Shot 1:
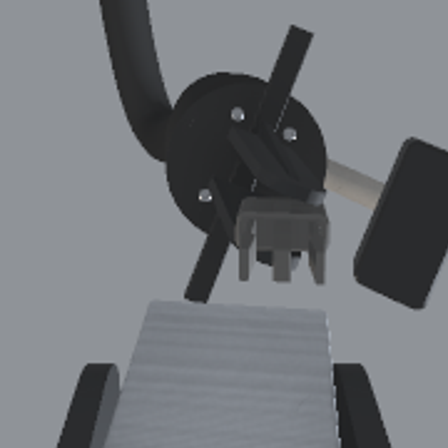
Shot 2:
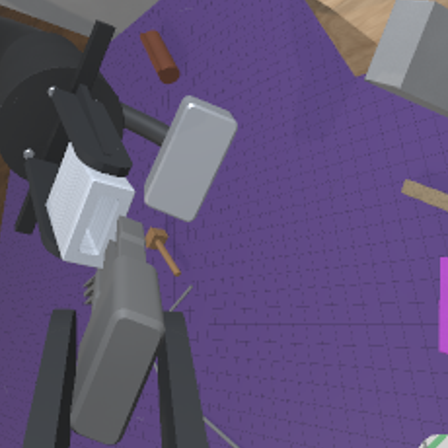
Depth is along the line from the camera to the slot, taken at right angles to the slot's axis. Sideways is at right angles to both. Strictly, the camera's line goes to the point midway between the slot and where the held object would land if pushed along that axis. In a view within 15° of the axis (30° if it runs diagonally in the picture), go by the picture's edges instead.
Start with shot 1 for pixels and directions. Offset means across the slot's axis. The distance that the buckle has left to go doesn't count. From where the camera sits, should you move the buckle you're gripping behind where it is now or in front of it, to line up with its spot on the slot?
In front
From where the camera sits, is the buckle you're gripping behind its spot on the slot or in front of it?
Behind
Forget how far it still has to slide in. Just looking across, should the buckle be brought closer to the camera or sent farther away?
closer
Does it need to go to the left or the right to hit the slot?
left
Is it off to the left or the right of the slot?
right
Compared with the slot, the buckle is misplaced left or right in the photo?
Right
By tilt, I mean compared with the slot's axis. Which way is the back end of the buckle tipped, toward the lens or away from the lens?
Away from the lens
